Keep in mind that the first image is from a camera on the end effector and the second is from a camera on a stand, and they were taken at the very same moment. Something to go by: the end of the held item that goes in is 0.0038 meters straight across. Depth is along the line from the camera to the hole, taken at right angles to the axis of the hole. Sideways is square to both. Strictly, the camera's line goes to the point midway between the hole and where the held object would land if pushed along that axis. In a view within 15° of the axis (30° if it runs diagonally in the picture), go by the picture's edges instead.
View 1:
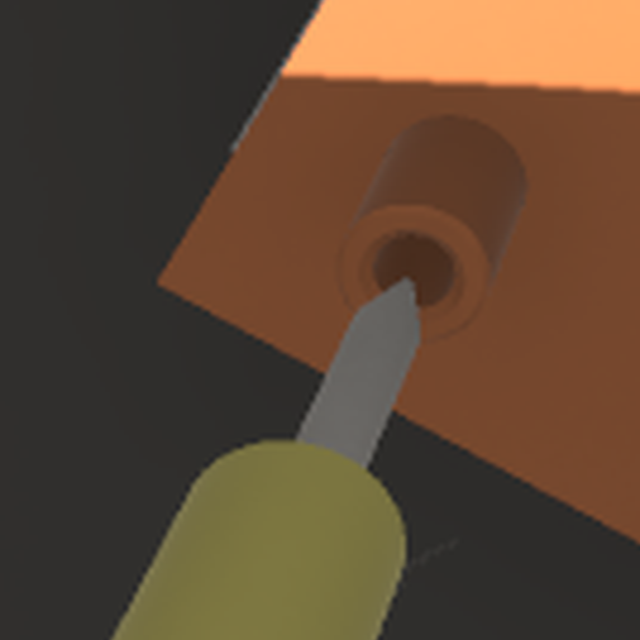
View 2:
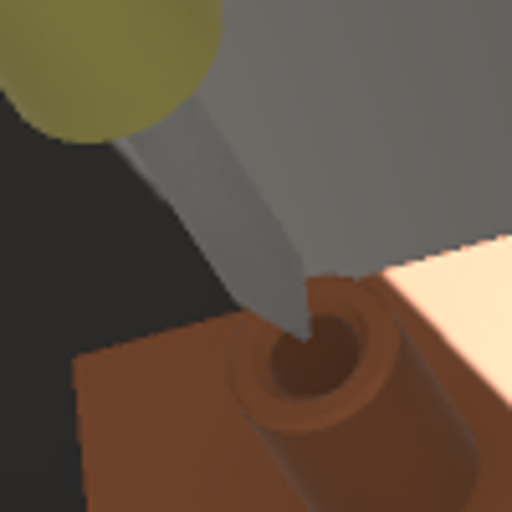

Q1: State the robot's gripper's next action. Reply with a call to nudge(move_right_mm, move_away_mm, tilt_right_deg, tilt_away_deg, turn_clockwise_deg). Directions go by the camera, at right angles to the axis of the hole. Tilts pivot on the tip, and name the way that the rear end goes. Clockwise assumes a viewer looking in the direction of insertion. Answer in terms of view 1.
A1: nudge(0.1, 0.2, 0, 0, 0)
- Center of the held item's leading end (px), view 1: (407, 282)
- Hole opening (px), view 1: (411, 277)
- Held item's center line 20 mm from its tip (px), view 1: (324, 469)
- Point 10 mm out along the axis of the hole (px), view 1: (373, 363)
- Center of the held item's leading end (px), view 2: (305, 335)
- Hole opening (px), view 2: (309, 349)
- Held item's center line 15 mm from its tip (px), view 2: (198, 172)
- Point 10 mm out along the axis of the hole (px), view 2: (239, 242)
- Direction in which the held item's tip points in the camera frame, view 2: [0.34, 0.48, 0.81]
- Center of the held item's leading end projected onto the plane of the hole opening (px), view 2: (312, 346)
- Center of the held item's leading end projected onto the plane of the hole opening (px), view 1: (411, 274)
